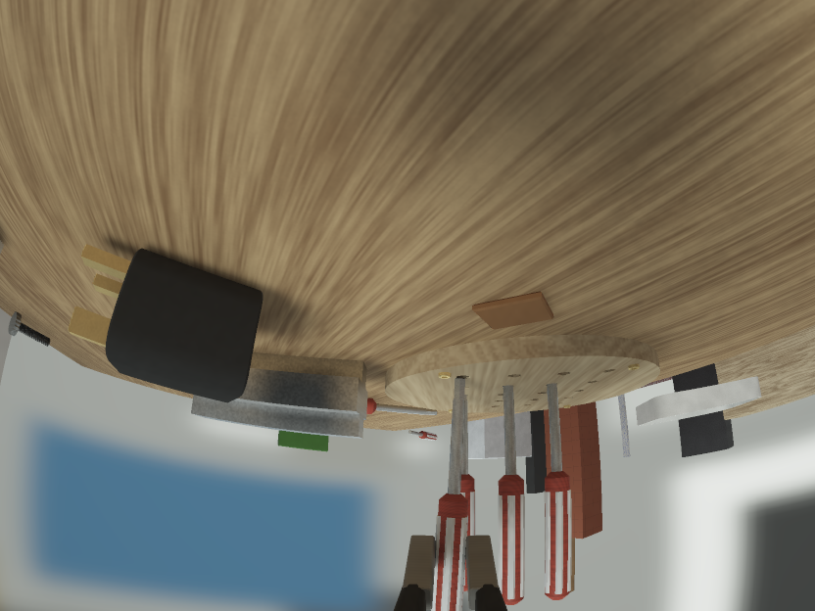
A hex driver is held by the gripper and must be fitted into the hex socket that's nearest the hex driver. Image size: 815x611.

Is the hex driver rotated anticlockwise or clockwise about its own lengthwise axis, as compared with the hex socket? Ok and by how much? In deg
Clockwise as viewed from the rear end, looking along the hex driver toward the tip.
Hard to tell from this view: somewhere between 35° clockwise and 4° anticlockwise. I'd look again from closer, or from another side.
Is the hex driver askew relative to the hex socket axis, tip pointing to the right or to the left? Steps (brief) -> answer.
Tip at [460, 378]
50 mm back along its center line: [454, 488]
If it were straight, that would be at [460, 488]
The difference has a component of 6.4 px to the left
At about 2.33 px/mm, that's 6.4 / 2.33 = 2.7 mm
Its rear end leans asin(2.7 / 50) = 3° that way, so its tip points to the right
Answer: right
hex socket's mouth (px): [462, 377]
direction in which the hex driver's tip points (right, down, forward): [0.05, -0.90, 0.43]
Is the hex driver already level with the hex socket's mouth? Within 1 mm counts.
yes
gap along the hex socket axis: 0.3 mm
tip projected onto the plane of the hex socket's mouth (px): [460, 378]
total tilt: 3°
